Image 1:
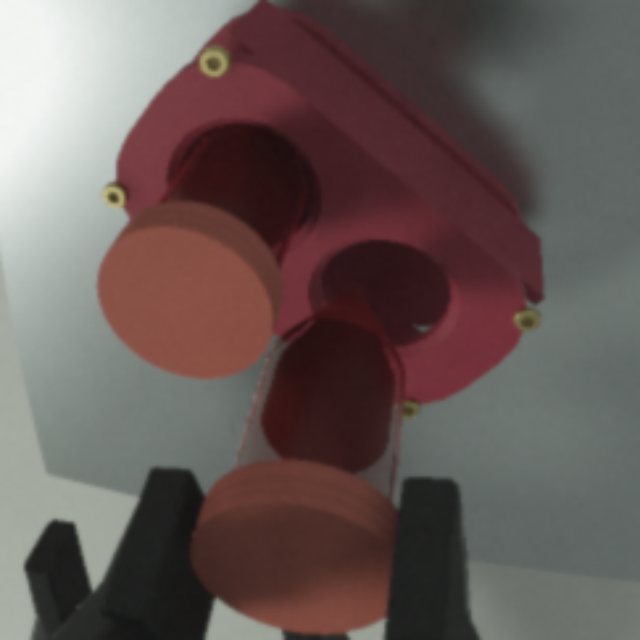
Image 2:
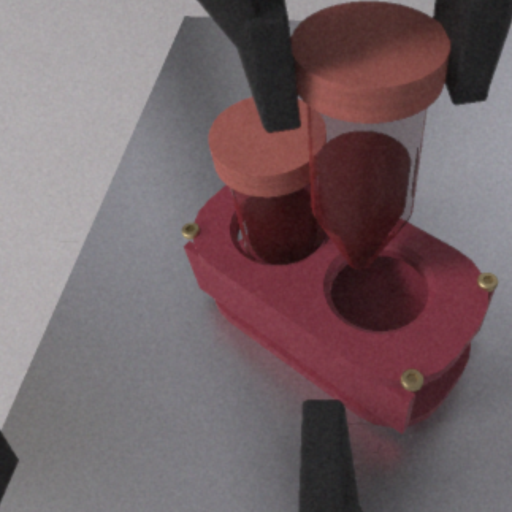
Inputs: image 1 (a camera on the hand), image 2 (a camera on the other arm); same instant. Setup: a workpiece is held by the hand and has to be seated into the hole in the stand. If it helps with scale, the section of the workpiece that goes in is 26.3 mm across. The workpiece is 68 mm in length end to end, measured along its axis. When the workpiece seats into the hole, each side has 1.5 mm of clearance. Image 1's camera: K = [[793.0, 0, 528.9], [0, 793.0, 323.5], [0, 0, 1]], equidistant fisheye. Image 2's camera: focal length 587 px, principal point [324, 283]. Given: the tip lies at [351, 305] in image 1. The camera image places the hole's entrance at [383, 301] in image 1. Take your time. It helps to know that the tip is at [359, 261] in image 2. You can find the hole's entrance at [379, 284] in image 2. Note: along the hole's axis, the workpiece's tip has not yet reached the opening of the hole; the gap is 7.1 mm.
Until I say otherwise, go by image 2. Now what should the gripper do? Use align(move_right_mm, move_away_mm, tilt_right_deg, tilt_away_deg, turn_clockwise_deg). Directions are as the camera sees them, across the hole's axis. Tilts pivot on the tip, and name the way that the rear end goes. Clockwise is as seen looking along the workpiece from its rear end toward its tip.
align(6.1, -3.2, -1, -4, 0)
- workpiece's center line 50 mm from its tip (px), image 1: [314, 482]
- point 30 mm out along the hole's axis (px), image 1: [364, 398]
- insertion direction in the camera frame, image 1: [-0.02, -0.63, 0.78]
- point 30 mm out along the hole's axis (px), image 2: [384, 219]
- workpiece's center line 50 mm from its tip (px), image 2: [366, 117]
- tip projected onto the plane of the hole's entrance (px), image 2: [359, 274]
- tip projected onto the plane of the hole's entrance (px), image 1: [356, 285]
